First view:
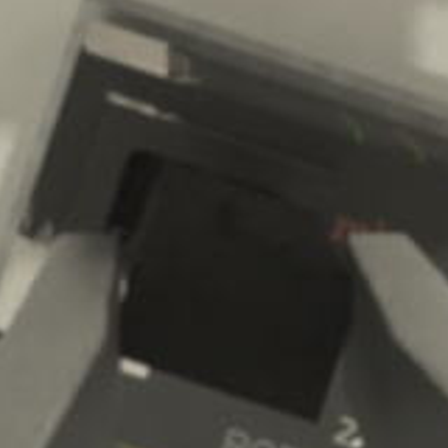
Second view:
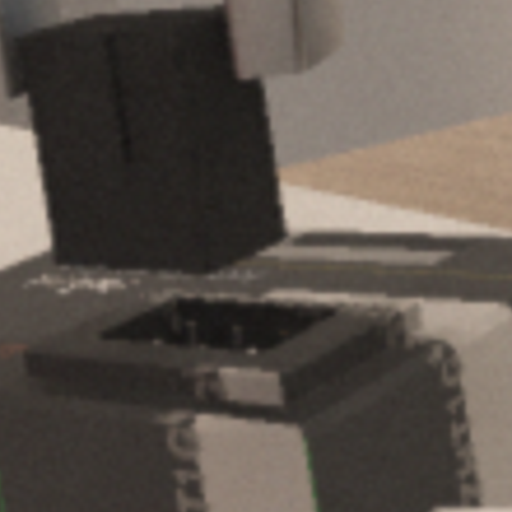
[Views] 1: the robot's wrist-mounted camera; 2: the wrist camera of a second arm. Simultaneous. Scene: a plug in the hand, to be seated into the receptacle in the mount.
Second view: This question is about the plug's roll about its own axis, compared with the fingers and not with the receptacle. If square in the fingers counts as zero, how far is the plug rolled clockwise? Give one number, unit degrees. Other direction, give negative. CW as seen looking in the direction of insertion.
19
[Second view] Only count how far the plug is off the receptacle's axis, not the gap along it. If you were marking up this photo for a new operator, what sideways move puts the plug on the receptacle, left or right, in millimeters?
Right, 3.6 mm
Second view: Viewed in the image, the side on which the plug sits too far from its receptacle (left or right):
Left
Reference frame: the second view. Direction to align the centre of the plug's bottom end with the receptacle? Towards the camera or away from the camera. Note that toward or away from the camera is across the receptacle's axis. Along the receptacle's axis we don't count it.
Towards
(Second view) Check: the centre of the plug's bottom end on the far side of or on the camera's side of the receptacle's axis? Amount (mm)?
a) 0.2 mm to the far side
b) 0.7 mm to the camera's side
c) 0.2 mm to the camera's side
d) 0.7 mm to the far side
d
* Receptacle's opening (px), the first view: x=192, y=227
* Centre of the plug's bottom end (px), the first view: x=223, y=241
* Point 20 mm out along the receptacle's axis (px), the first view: x=196, y=280
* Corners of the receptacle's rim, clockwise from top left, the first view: x=131, y=145, x=289, y=198, x=252, y=309, x=94, y=256
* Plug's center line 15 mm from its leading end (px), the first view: x=230, y=284
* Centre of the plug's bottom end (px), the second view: x=169, y=252
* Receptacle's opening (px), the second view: x=217, y=323
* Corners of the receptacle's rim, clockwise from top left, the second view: x=90, y=337, x=177, y=297, x=347, y=308, x=263, y=353
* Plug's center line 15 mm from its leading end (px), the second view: x=147, y=111
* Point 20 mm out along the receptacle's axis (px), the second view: x=186, y=134
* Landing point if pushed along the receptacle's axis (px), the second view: x=181, y=326
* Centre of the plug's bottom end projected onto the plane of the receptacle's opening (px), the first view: x=220, y=222
